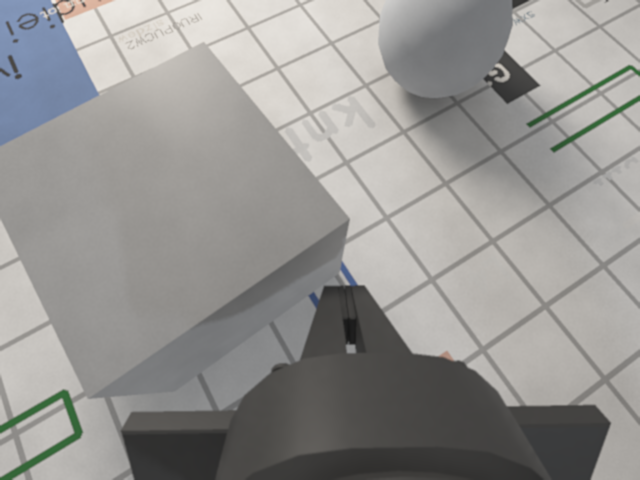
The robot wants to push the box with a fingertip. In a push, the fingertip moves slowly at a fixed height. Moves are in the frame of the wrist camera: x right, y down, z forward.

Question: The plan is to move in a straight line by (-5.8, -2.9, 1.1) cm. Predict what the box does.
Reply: It slides along with almost no turn.

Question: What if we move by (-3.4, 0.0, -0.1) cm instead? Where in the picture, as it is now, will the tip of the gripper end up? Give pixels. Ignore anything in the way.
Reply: (255, 298)
